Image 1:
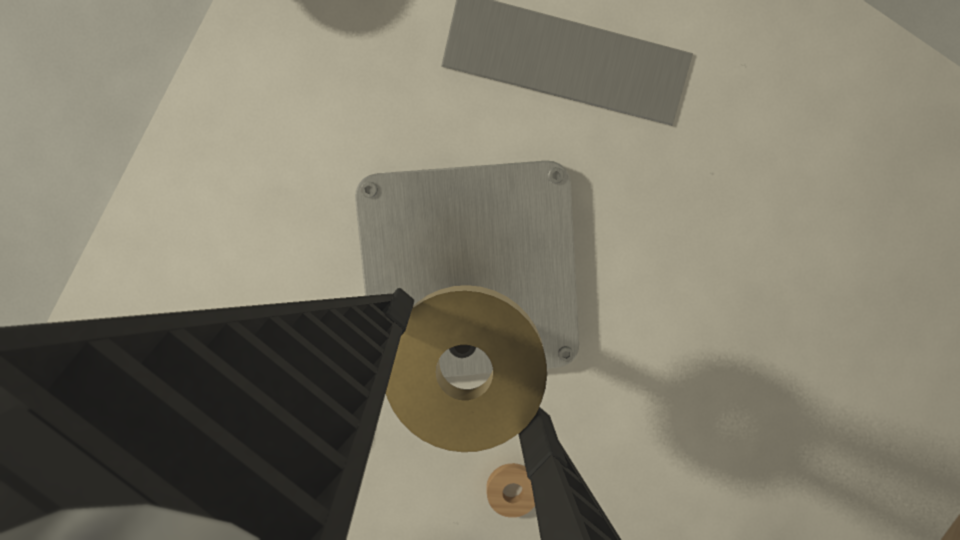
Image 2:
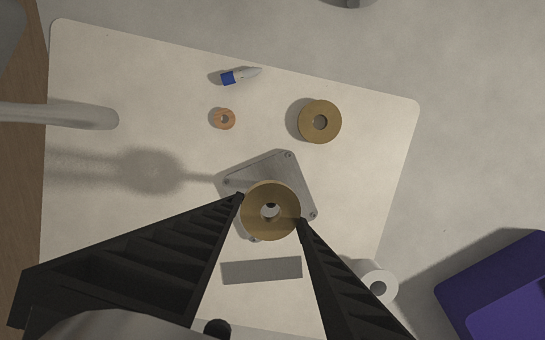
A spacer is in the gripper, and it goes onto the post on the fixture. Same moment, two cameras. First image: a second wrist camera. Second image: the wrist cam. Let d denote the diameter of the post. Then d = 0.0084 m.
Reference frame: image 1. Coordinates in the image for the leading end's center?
(466, 362)

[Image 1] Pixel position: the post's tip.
(462, 346)

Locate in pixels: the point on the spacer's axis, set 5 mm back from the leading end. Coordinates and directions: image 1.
(465, 367)

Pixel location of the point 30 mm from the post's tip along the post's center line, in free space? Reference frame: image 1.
(464, 381)

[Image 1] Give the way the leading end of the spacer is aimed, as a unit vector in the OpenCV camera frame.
[0.04, -0.11, 0.99]

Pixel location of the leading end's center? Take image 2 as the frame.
(269, 207)

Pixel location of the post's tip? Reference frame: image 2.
(271, 203)

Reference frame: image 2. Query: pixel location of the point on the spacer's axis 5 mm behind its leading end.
(270, 210)

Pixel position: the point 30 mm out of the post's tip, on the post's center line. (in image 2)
(271, 217)

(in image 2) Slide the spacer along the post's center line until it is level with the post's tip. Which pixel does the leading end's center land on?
(269, 202)

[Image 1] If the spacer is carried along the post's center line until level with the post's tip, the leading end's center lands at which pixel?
(465, 349)

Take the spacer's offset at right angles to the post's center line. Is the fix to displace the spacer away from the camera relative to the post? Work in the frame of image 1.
No

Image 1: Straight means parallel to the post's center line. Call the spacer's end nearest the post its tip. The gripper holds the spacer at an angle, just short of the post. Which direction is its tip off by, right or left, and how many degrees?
Right, 4 degrees

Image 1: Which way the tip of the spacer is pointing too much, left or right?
It points too much to the right.

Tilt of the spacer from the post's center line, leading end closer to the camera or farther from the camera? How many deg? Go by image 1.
3° farther

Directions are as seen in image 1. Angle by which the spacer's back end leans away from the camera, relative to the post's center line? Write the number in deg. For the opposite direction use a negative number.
-3

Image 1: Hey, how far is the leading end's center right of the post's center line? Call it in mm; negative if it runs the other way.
1

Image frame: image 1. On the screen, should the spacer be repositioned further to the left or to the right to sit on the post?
It should be repositioned further to the left.
